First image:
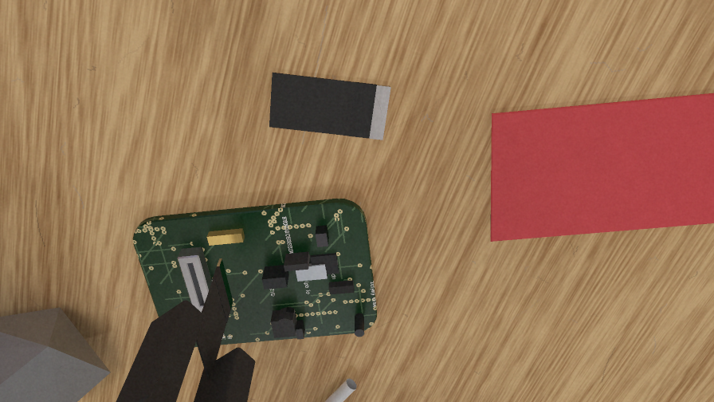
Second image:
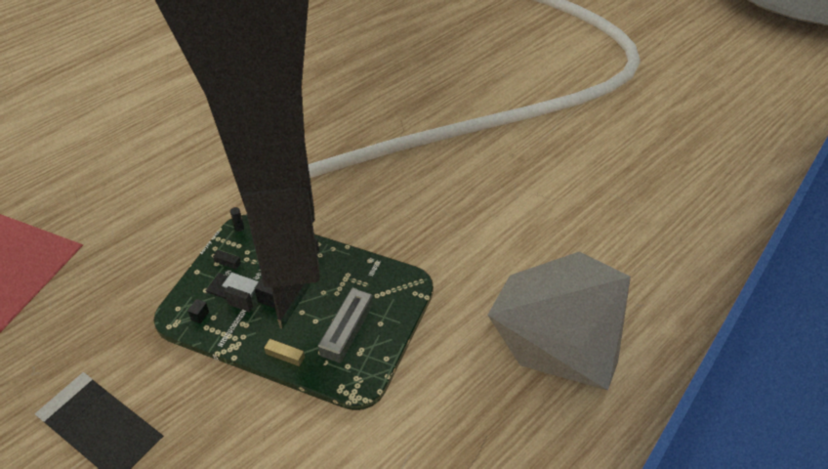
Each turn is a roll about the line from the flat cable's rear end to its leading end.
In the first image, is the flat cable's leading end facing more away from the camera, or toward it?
away
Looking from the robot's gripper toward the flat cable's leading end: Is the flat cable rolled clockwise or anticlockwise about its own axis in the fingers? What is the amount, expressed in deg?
clockwise, 31°
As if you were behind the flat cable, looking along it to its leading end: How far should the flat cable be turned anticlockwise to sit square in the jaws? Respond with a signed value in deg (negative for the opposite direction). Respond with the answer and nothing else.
31
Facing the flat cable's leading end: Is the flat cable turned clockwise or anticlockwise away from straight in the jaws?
anticlockwise
